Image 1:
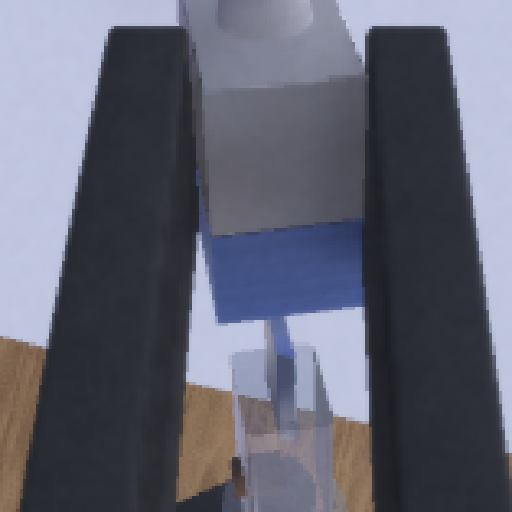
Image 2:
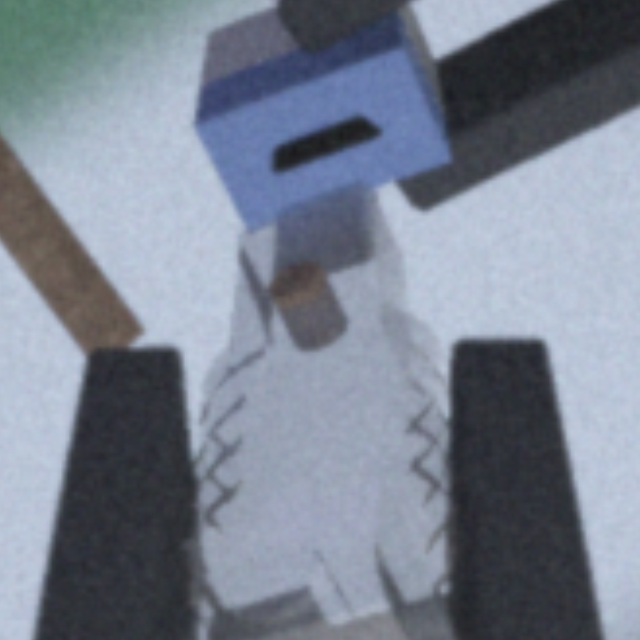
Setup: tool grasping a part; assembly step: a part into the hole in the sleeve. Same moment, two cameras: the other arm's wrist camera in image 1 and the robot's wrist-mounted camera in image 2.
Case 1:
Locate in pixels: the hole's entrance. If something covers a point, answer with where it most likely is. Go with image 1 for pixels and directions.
[272, 240]
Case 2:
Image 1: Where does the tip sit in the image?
[278, 326]
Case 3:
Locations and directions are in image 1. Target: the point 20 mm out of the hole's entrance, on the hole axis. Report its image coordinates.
[277, 391]
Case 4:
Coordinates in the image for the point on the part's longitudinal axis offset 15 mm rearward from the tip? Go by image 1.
[281, 429]
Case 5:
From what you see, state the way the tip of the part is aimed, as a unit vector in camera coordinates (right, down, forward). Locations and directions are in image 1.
[-0.01, -0.82, -0.57]
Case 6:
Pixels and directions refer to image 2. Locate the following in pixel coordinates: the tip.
[323, 201]
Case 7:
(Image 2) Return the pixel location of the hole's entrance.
[322, 143]
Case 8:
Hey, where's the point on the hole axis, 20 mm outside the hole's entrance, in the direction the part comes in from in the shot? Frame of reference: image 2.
[323, 247]
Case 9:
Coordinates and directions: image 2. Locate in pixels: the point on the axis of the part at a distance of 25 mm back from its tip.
[321, 355]
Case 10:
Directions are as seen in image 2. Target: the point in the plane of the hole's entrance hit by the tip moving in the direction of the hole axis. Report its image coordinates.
[323, 146]
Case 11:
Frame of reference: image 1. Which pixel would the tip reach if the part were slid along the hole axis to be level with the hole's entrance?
[275, 239]
